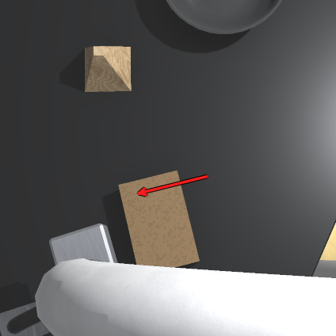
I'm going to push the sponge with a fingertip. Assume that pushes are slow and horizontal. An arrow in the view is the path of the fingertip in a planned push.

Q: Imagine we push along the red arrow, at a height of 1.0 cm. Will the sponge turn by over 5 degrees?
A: Yes.

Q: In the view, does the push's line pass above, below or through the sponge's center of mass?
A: Above it

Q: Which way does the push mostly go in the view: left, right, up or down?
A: left

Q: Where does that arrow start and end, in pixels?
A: From [206, 176] to [139, 193]
